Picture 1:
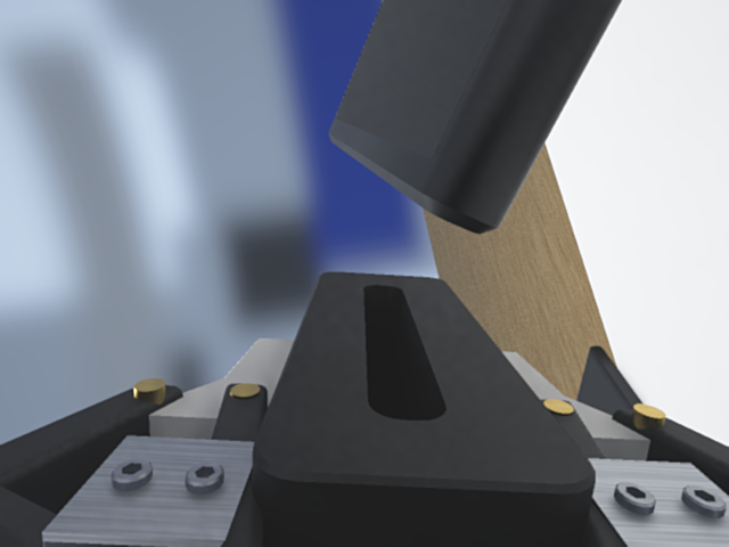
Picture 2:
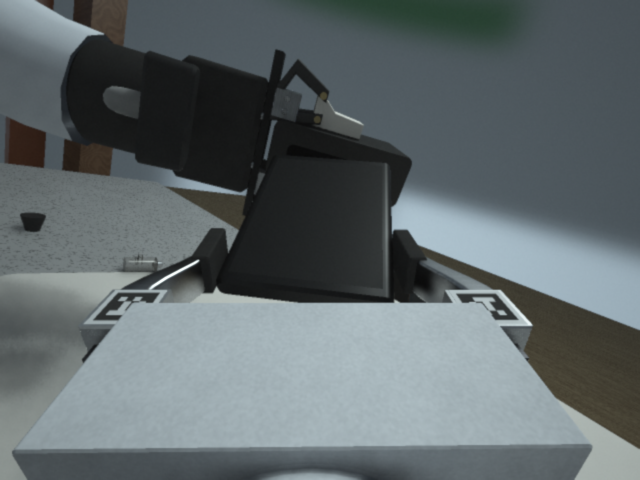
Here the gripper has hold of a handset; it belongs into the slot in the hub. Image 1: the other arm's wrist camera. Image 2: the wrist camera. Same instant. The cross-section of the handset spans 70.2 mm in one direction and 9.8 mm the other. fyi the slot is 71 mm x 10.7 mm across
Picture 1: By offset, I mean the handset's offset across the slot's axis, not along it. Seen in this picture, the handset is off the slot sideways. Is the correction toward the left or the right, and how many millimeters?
Toward the right, 4.3 mm
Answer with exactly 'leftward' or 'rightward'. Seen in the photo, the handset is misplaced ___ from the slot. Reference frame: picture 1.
leftward
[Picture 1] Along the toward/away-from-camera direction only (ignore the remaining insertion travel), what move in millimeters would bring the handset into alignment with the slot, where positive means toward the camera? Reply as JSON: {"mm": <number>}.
{"mm": -8.6}
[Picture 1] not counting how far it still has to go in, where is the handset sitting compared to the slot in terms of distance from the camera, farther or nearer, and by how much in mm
nearer, 8.6 mm
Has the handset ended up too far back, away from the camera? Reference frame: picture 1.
No
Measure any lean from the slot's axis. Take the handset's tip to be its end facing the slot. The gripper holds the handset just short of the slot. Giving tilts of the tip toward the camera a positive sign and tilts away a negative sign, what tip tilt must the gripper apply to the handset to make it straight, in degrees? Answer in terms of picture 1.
+3°
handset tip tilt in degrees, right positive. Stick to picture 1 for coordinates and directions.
-21
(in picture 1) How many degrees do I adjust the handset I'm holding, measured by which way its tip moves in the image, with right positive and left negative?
21°
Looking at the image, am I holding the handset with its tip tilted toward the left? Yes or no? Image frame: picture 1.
Yes
